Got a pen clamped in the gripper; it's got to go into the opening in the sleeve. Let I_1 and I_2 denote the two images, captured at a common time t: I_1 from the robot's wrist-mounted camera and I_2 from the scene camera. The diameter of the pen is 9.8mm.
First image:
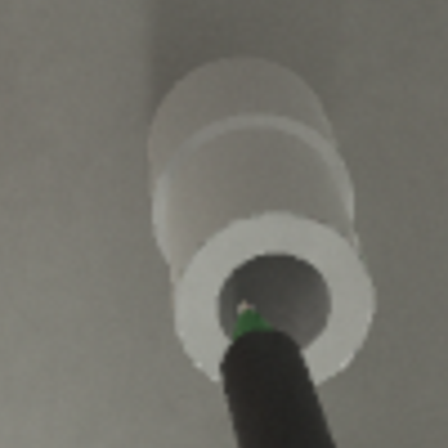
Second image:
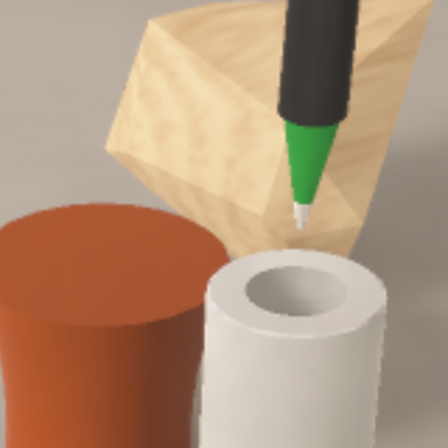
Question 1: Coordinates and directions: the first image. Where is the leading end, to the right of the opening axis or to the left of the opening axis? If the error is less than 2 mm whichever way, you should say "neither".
left
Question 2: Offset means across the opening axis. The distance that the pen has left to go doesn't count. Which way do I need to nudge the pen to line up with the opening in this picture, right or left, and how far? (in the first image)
Right, 3.6 mm
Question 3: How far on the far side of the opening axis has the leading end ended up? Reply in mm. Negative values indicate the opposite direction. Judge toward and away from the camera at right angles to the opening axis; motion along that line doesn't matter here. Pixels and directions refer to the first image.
-4.0
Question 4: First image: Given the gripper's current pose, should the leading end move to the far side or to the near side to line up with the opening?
far side
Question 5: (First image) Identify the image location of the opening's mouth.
(273, 306)
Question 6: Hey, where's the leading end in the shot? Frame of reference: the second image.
(300, 227)
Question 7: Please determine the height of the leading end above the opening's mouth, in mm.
7.4 mm
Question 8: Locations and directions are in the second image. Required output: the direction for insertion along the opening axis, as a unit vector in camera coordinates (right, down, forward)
[0.05, 0.81, 0.58]
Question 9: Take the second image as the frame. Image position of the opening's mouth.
(296, 290)
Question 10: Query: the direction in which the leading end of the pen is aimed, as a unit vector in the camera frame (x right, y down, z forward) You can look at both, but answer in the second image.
[0.03, 0.79, 0.62]
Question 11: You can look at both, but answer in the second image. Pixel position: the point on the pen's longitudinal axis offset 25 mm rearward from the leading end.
(316, 70)
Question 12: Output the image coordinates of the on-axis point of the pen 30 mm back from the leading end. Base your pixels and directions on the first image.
(274, 408)
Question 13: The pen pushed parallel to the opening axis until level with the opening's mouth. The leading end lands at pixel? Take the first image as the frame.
(240, 284)
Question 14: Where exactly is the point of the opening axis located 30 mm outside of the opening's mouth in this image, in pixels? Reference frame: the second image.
(310, 100)
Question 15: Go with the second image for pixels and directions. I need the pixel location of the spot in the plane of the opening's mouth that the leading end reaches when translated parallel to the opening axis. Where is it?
(297, 272)
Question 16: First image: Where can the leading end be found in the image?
(244, 306)
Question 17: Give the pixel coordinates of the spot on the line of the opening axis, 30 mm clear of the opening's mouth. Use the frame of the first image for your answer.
(295, 405)
